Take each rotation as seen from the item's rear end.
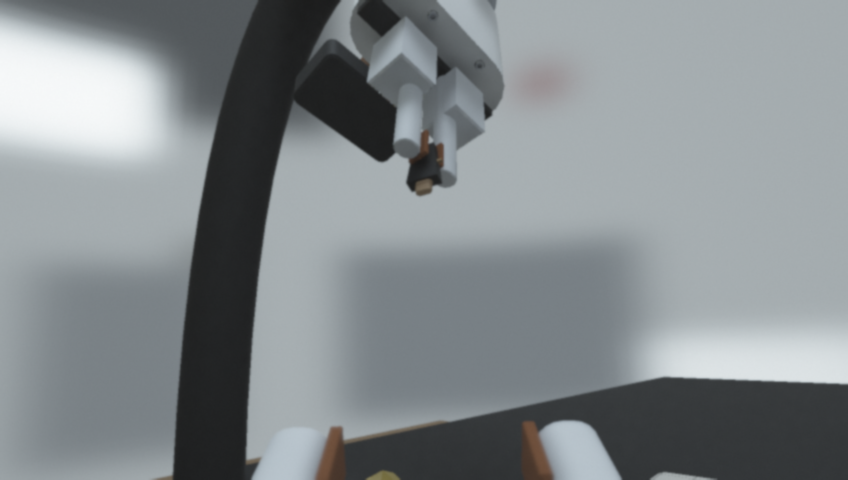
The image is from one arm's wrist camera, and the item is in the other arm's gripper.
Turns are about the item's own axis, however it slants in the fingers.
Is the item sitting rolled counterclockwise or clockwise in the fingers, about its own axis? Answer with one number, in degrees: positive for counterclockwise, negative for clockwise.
20
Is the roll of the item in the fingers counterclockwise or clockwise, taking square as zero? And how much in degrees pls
Counterclockwise, 20°
